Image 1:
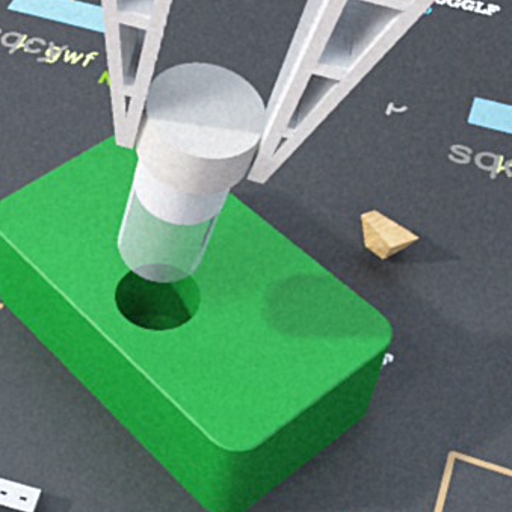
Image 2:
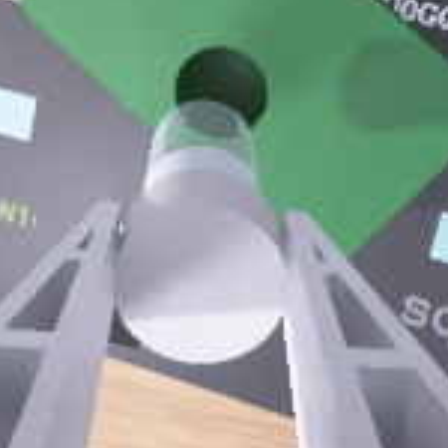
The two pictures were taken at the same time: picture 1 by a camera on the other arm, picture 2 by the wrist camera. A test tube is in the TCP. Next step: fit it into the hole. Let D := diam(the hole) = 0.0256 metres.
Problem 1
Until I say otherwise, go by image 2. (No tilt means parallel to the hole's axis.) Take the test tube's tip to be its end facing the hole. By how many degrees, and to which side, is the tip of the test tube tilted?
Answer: 9° to the left
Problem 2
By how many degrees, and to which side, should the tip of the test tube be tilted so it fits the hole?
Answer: 9° to the right
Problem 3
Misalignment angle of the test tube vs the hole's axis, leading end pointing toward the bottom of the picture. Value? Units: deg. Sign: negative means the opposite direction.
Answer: -6
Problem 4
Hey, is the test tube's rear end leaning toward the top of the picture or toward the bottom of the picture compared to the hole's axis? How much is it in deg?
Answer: 6 deg down
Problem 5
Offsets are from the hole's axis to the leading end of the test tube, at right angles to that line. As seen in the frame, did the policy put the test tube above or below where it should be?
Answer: Below
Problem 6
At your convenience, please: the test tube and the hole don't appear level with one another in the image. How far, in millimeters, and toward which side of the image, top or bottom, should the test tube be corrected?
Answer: Toward the top, 6.5 mm
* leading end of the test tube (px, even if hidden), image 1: [159, 247]
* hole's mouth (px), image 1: [157, 296]
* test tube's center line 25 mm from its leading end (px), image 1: [177, 194]
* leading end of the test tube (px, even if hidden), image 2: [203, 146]
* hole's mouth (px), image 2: [220, 93]
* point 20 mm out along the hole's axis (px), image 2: [208, 109]
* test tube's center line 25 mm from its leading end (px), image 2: [201, 193]
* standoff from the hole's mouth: 29.3 mm
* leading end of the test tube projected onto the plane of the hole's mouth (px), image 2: [221, 116]
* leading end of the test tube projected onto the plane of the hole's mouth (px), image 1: [156, 313]
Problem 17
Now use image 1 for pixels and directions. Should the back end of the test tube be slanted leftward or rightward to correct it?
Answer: It should be slanted leftward.
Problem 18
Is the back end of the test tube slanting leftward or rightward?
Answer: It slants rightward.
